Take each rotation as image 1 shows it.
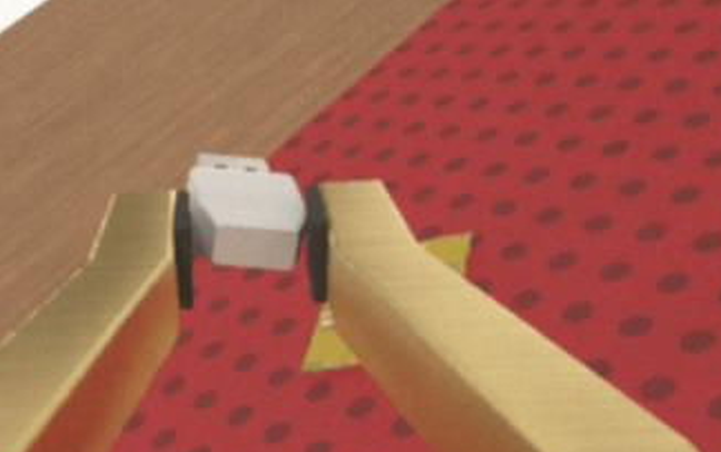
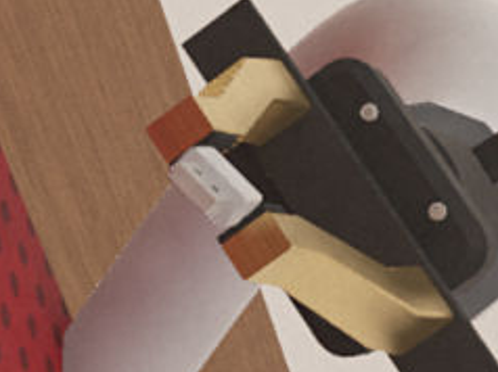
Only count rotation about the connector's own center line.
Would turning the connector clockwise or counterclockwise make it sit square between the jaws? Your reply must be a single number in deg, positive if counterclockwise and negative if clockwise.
11
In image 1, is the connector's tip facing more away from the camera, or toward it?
Away
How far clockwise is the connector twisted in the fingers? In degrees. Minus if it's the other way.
11
